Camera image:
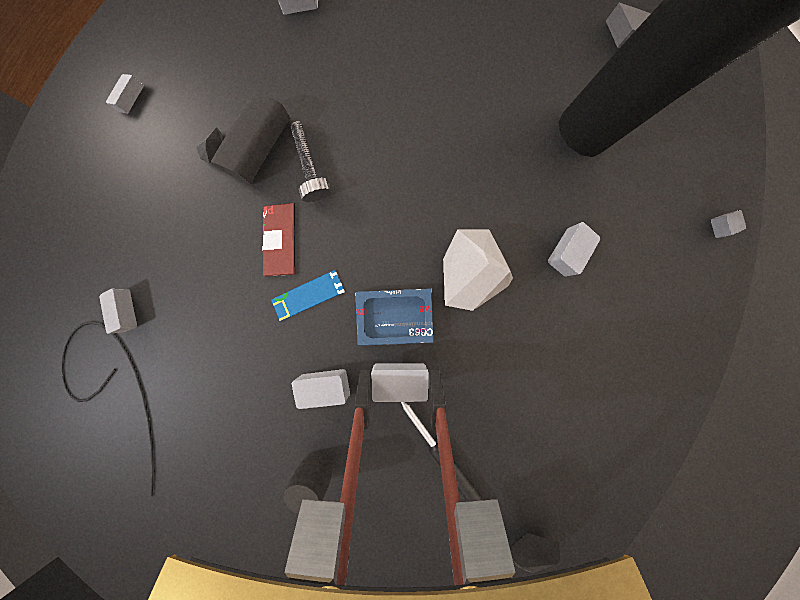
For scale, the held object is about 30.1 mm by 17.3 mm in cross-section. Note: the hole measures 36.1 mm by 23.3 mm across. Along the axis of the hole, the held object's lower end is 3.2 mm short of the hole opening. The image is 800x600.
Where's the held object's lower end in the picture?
(399, 378)

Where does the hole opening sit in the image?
(394, 317)

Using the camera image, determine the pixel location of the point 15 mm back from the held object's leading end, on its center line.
(399, 383)

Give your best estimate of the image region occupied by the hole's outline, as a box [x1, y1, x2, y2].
[362, 295, 426, 338]

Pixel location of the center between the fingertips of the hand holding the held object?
(400, 382)

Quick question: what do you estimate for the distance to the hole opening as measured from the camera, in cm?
20.4 cm

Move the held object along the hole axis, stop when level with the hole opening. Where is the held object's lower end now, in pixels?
(399, 376)

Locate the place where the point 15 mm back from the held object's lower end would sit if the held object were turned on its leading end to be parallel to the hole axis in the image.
(399, 383)

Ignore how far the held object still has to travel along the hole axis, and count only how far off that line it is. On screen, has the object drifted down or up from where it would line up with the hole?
Down

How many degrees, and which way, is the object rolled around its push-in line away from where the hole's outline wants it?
2.5° clockwise.

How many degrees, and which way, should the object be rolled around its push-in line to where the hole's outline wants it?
2.5° counterclockwise.
